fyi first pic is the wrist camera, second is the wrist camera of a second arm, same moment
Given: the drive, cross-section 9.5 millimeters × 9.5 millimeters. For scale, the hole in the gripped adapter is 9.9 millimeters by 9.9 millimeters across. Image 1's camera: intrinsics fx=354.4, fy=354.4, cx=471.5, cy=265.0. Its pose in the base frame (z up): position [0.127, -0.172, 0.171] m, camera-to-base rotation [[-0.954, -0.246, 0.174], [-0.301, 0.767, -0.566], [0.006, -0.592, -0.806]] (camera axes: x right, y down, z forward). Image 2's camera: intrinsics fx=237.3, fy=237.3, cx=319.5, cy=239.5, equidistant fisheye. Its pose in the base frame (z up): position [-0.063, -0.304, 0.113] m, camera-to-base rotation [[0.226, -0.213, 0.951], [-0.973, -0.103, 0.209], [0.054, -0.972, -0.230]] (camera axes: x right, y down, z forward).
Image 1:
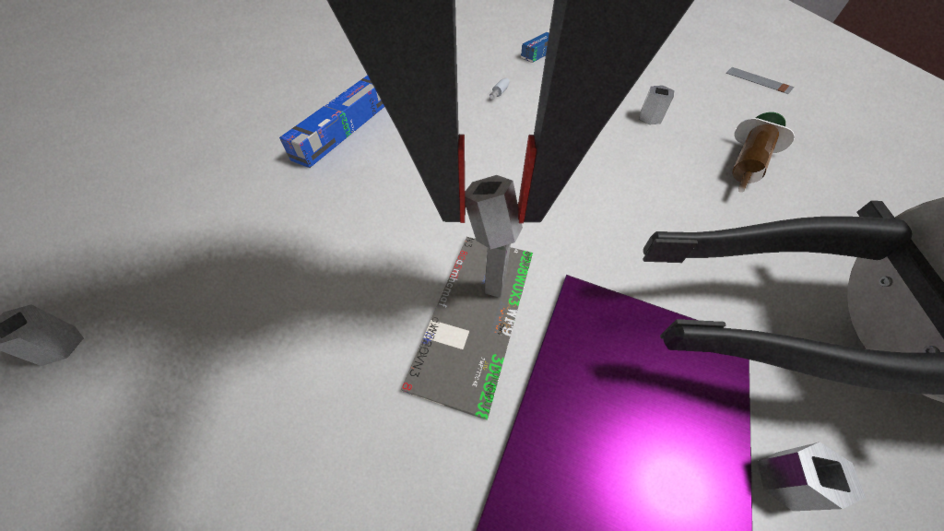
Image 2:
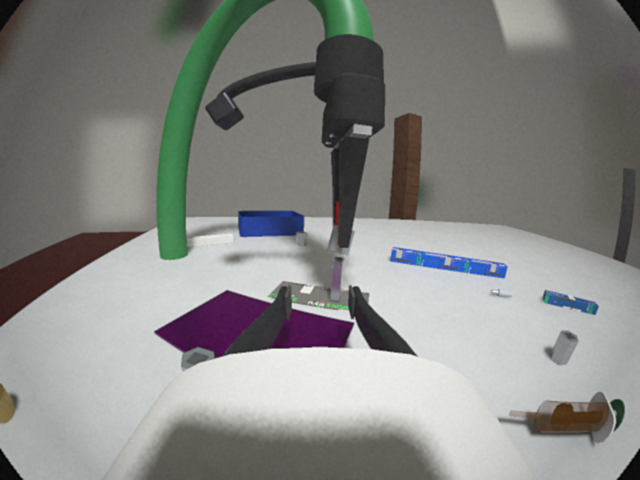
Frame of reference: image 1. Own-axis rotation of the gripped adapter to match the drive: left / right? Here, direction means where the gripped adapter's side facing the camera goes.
right
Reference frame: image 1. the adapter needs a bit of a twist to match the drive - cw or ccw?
ccw
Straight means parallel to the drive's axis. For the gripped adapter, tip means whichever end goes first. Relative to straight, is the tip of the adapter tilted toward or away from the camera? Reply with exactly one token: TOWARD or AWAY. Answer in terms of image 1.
TOWARD
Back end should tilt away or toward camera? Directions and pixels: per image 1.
toward
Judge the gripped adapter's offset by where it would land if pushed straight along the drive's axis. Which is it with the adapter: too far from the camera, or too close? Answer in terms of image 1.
Too close to the camera, 1.8 mm.
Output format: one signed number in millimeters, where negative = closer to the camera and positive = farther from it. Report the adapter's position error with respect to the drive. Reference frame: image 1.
-1.8
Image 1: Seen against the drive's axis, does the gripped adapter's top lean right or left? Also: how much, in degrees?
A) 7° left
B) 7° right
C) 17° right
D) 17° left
D
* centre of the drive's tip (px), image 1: [499, 238]
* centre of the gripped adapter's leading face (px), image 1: [499, 234]
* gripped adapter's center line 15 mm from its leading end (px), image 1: [492, 206]
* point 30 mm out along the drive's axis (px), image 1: [505, 188]
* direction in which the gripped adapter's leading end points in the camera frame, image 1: [0.25, 0.75, 0.61]
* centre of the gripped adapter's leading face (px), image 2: [337, 252]
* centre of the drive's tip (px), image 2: [338, 257]
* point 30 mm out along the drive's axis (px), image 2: [341, 226]
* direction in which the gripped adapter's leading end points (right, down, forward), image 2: [-0.27, 0.96, -0.06]
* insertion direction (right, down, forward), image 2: [-0.05, 0.97, 0.23]
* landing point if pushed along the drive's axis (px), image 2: [336, 257]
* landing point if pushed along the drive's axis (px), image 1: [498, 241]
